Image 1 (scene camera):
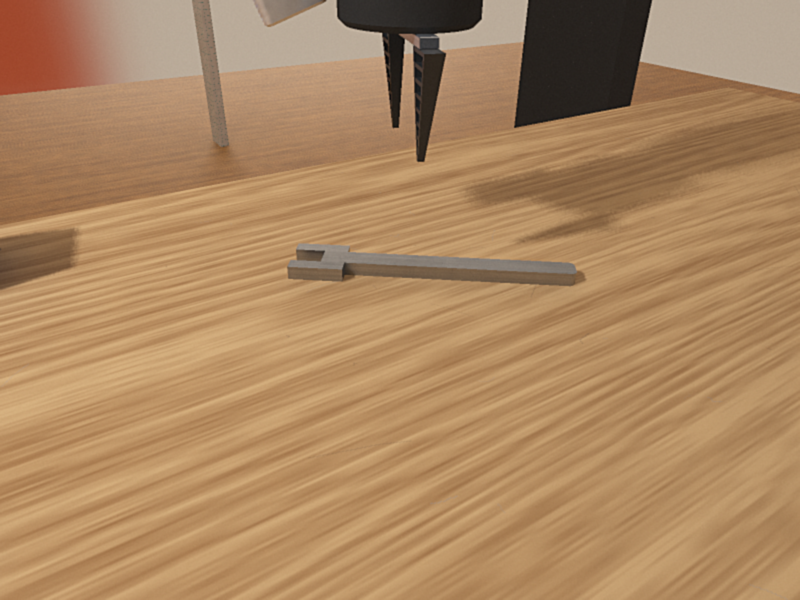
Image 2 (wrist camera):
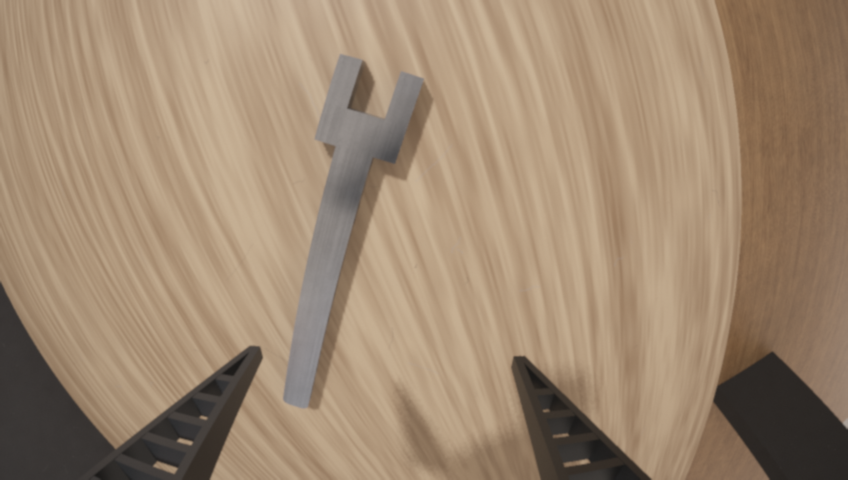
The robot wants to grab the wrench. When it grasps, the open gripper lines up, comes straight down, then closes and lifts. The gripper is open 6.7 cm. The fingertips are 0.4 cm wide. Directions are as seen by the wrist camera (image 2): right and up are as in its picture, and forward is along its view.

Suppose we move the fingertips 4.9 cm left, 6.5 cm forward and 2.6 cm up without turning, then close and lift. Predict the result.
It's held firmly, and lifts cleanly.
